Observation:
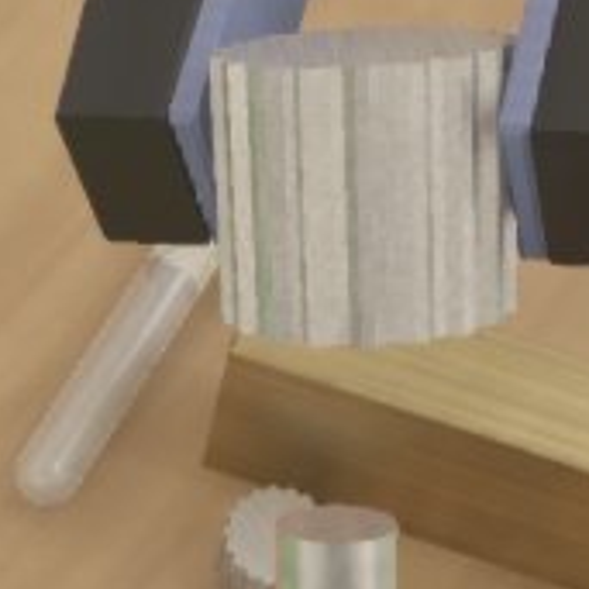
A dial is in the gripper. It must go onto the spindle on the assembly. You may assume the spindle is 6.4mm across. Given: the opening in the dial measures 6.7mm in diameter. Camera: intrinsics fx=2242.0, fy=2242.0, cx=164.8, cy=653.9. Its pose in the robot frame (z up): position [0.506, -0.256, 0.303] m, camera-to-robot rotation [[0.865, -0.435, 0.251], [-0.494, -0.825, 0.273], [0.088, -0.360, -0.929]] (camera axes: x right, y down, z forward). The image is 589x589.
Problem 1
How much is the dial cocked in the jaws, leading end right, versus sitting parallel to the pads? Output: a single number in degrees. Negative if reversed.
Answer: +2
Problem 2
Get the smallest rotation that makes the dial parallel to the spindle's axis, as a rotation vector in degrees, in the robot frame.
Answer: [0, 2, -2]
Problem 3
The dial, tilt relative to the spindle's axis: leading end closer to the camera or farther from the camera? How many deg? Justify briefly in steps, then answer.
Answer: Leading end at (368, 309)
10 mm back along its center line: (363, 119)
If it were straight, that would be at (371, 118)
The difference has a component of 0.5 px closer to the camera
At about 2.86 px/mm, that's 0.5 / 2.86 = 0.2 mm
Its rear end leans asin(0.2 / 10) = 1° that way, so its leading end points farther from the camera
So: 1° farther
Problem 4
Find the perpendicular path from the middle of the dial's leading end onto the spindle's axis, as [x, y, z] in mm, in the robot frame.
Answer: [-4.0, -2.2, 4.0]
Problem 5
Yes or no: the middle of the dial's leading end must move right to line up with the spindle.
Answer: no
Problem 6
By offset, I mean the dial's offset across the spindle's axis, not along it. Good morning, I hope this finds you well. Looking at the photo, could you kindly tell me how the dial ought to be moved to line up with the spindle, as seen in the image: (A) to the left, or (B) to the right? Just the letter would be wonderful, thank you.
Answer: A
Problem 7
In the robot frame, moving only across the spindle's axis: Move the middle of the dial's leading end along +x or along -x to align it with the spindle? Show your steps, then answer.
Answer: Move right ≈ -1.6 mm, along [0.84, -0.52, 0.16]
Move farther from the camera ≈ -5.9 mm, along [0.46, 0.52, -0.72]
x: -1.6 × 0.84 + -5.9 × 0.46 = -4.1 mm
So: -x
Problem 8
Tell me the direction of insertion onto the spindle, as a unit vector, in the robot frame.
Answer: [-0.30, -0.68, -0.68]
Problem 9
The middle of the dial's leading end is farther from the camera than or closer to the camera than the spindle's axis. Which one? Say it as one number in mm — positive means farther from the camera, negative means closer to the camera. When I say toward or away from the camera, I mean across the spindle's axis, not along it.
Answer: +5.9
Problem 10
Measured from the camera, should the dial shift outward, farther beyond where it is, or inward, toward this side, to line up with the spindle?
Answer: Inward
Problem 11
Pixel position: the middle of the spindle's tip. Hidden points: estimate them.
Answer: (336, 523)
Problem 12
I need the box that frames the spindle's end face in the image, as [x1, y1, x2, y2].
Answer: [275, 505, 397, 543]
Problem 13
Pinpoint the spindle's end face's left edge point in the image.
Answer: (275, 523)
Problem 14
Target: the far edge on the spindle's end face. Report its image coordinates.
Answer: (336, 505)
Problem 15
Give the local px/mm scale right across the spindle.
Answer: 19.0
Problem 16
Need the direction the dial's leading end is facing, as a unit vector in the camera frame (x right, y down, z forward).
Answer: [0.06, 0.92, 0.38]
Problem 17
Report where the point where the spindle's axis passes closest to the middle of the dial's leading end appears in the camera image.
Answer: (337, 335)
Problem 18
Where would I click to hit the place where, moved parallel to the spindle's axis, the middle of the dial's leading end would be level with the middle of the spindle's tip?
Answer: (366, 490)
